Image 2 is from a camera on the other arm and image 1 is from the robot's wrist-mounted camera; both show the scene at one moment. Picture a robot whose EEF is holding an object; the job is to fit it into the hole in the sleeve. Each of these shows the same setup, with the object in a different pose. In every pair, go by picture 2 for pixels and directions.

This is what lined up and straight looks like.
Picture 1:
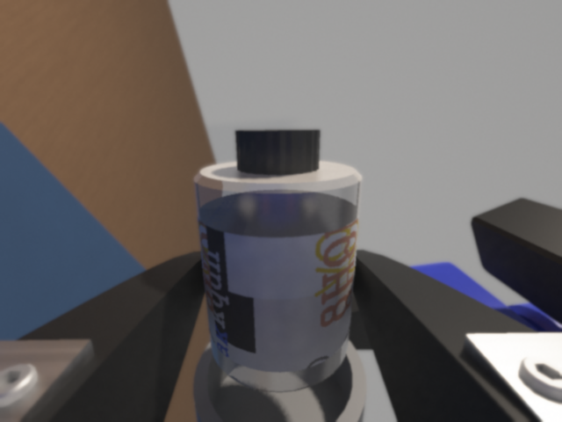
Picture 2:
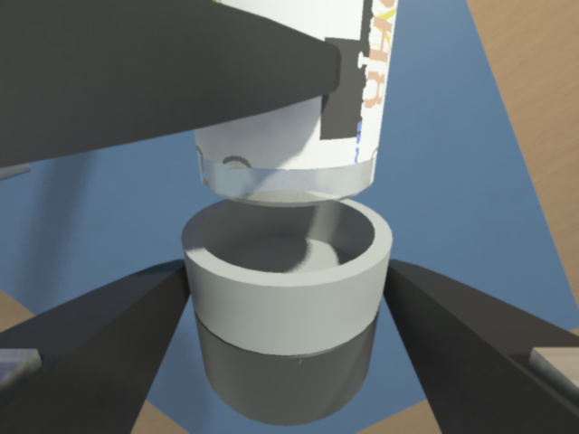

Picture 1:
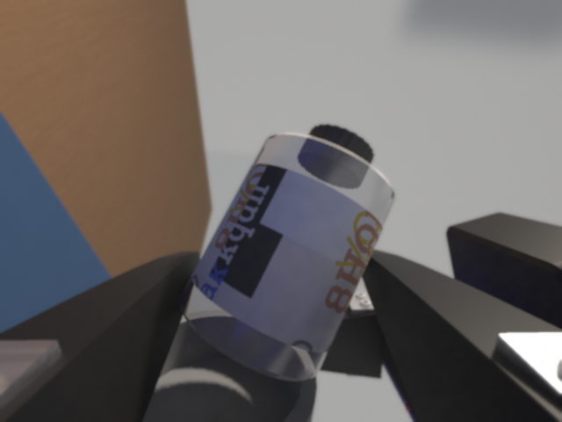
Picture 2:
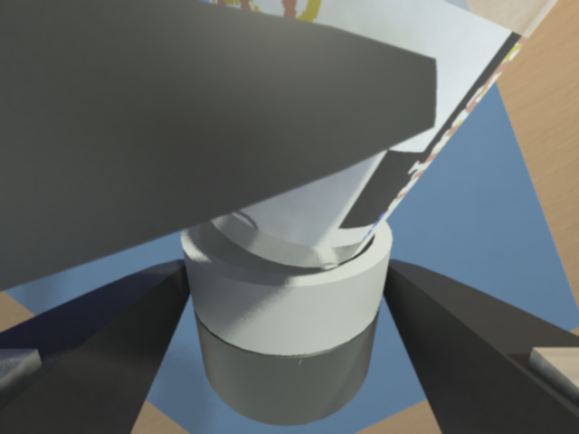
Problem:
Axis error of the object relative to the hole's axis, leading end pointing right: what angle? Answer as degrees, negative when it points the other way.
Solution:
-17
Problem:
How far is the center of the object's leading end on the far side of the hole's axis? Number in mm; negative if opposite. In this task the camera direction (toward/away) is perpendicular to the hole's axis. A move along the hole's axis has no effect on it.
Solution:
-8.2
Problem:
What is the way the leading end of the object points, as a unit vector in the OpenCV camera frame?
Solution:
[-0.29, 0.68, 0.68]

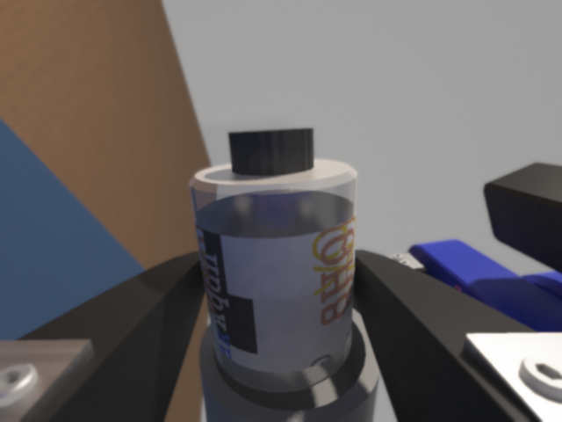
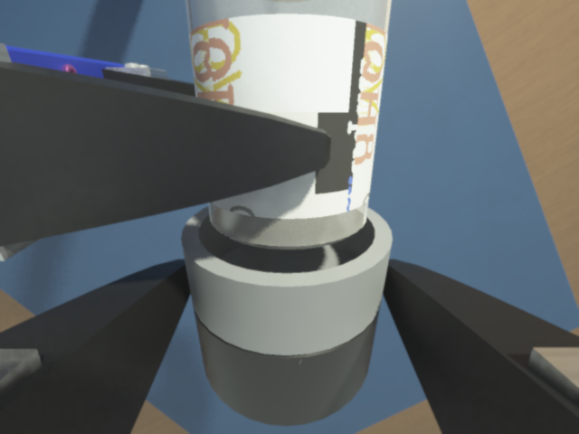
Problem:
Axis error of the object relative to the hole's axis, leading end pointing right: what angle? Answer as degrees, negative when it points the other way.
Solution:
0
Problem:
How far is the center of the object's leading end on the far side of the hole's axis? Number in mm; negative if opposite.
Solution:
2.5
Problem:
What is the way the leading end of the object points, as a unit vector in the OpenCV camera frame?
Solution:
[0.00, 0.93, 0.37]

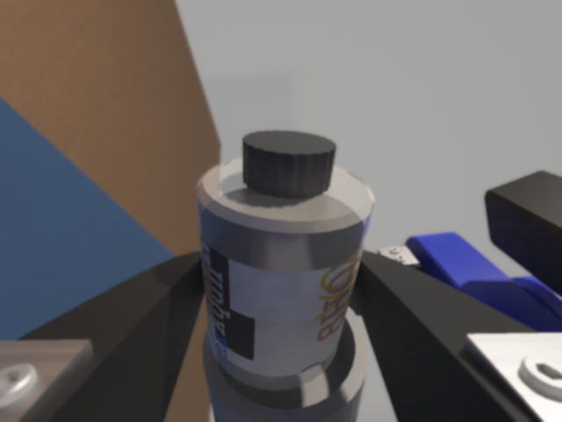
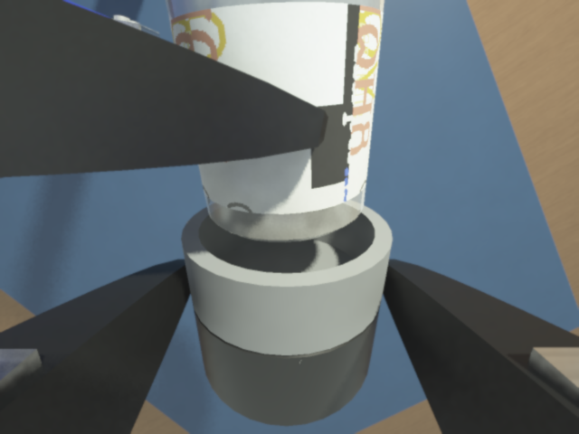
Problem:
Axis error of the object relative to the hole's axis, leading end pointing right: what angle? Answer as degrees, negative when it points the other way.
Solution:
3
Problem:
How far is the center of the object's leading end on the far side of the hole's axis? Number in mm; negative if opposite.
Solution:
4.6
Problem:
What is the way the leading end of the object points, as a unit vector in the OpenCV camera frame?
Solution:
[0.04, 0.88, 0.48]

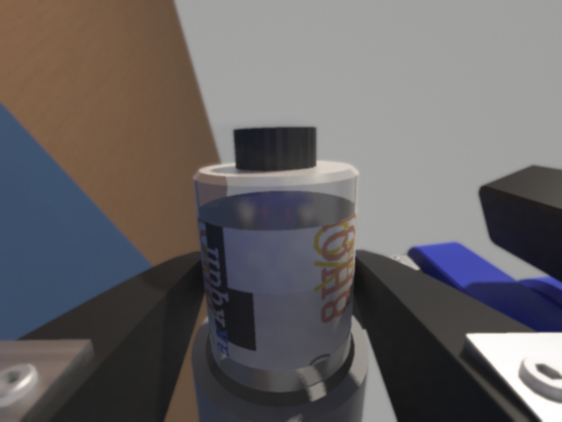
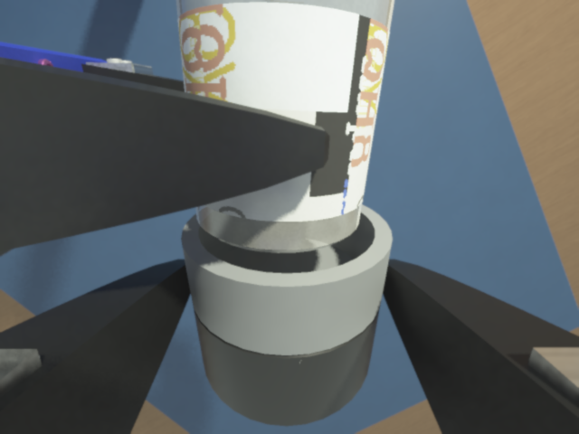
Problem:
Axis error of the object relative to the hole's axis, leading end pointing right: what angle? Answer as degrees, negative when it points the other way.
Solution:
-2
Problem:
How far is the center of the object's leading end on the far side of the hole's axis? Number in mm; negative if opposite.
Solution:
-0.3
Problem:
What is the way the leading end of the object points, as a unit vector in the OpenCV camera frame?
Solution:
[-0.05, 0.92, 0.40]

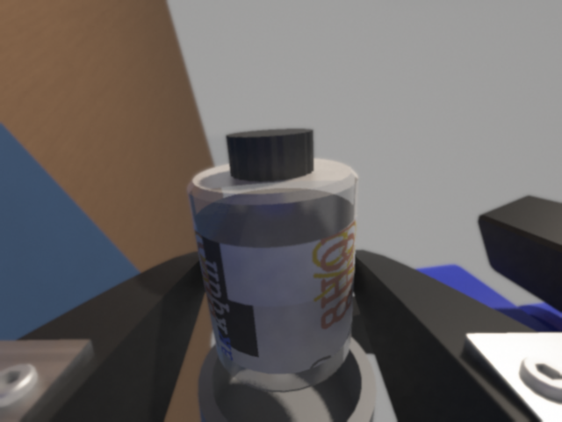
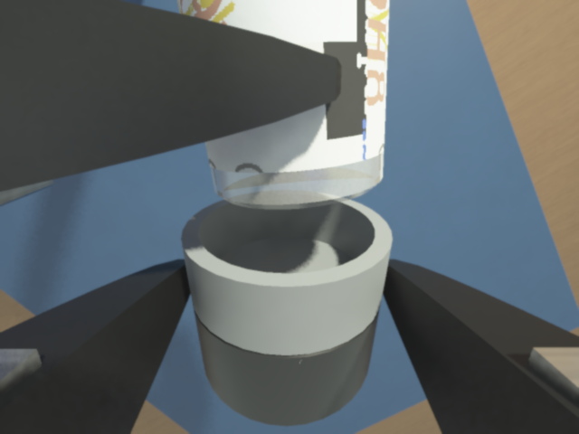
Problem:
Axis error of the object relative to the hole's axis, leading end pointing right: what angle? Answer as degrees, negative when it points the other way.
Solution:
5
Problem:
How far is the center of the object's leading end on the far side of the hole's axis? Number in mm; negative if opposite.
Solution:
1.2
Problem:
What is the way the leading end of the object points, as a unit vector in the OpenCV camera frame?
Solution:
[0.09, 0.93, 0.37]
